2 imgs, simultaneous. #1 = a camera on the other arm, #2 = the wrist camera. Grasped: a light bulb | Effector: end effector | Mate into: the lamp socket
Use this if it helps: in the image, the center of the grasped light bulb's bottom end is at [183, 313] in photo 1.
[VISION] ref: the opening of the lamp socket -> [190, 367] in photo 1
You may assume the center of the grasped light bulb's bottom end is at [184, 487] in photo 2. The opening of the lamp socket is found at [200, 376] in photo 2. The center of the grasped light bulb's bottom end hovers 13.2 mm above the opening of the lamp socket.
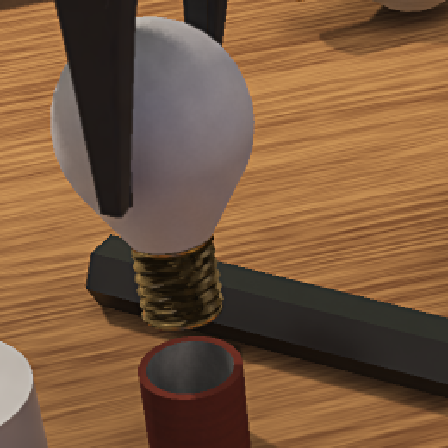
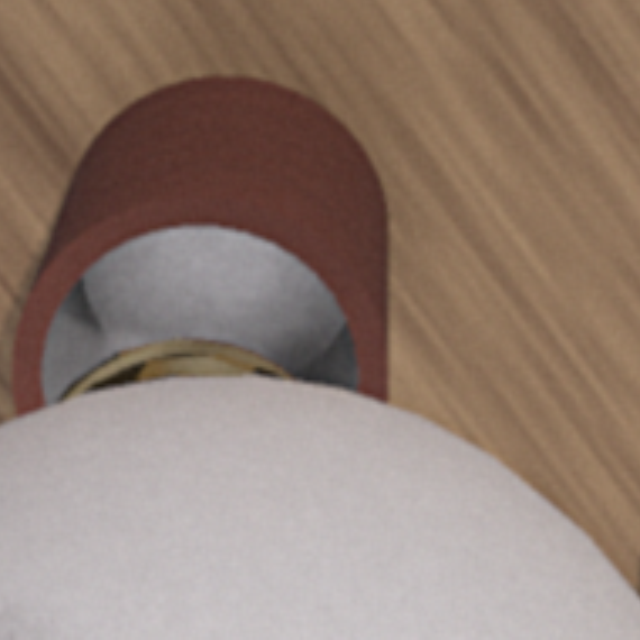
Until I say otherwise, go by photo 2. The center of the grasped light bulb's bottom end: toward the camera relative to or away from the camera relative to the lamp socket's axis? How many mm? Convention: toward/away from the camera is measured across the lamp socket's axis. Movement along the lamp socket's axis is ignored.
toward, 0.2 mm

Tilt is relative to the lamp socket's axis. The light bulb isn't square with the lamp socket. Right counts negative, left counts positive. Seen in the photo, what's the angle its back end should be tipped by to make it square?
5°

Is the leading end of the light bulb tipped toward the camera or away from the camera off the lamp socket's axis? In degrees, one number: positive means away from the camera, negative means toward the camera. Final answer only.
6

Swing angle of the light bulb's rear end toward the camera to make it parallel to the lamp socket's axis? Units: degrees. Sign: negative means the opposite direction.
-6
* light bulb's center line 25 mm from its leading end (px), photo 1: [164, 196]
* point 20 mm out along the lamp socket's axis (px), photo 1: [180, 285]
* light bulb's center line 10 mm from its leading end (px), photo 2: [189, 572]
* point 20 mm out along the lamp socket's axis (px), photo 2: [167, 558]
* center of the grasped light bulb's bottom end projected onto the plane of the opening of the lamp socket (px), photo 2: [204, 374]
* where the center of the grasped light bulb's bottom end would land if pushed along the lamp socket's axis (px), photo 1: [190, 366]

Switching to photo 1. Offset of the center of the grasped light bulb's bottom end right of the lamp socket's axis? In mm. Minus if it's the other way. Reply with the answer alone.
0.0
